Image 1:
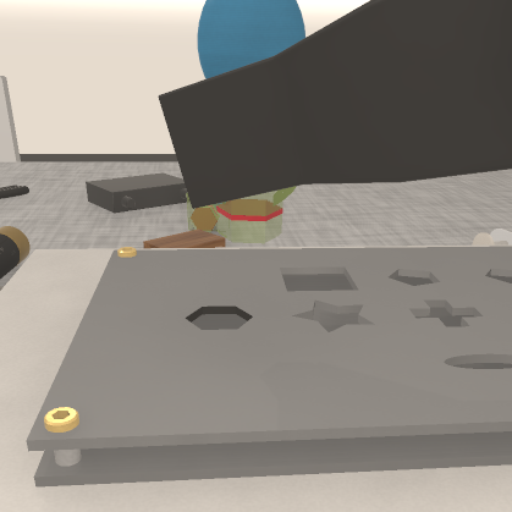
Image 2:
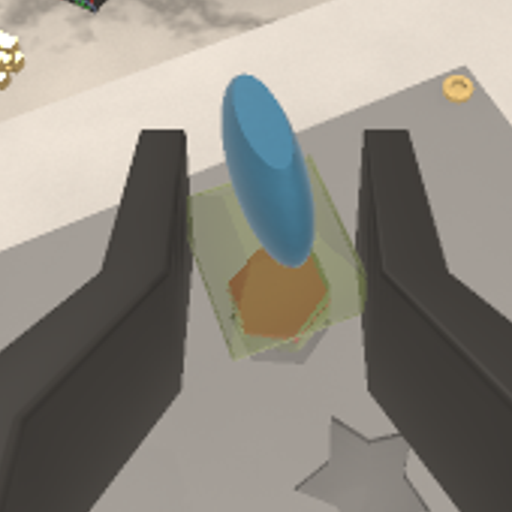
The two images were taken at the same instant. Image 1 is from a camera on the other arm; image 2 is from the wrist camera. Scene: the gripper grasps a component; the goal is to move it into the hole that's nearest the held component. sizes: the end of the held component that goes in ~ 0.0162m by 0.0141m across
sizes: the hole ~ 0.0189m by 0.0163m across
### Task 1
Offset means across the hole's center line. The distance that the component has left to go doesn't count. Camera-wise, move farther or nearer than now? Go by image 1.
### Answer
Farther
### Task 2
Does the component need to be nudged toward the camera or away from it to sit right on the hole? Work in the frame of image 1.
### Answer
Away from it
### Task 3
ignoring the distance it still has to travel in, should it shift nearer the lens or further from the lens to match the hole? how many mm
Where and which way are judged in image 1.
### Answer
further from the lens, 4.2 mm
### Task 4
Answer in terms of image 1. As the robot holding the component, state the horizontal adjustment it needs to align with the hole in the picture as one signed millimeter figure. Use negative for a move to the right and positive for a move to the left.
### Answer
+8.2 mm
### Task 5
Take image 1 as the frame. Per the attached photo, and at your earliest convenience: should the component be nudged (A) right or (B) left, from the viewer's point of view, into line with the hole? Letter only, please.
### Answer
B
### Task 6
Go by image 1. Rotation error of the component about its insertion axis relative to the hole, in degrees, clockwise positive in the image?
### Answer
+5.7
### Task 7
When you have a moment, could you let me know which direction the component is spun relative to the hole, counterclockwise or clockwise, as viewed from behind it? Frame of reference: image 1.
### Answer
Clockwise
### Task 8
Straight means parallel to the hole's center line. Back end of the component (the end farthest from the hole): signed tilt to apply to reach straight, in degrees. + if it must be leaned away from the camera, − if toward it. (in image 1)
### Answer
2.9°
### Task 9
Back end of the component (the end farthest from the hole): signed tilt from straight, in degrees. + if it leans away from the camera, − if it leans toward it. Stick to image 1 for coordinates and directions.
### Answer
-2.9°
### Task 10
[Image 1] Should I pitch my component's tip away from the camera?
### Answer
No.
